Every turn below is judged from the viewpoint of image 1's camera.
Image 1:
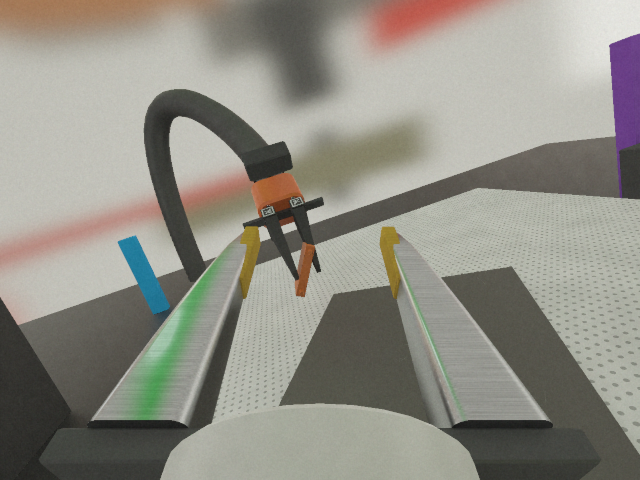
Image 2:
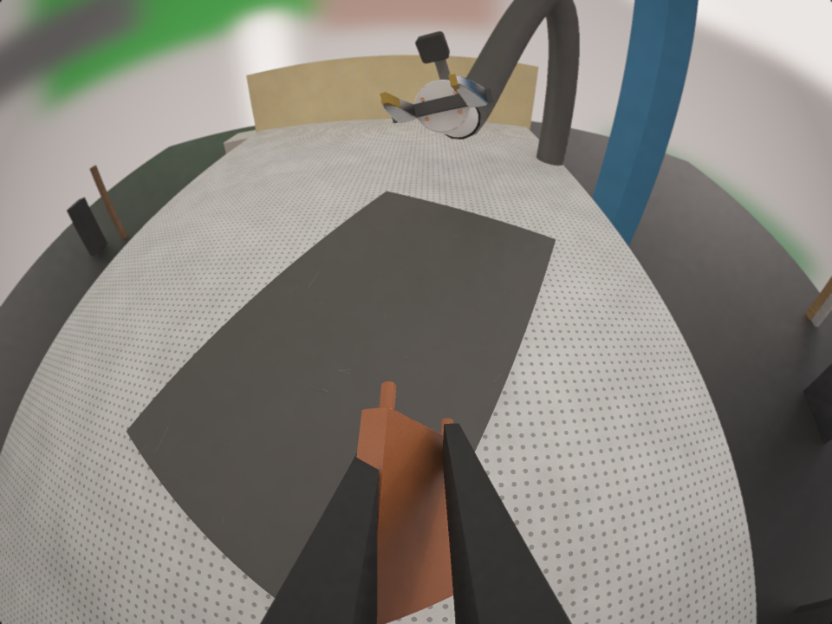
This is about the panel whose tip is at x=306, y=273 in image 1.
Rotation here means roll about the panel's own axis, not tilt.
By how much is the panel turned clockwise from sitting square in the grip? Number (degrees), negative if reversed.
30
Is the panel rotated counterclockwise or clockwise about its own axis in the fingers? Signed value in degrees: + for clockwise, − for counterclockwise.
30
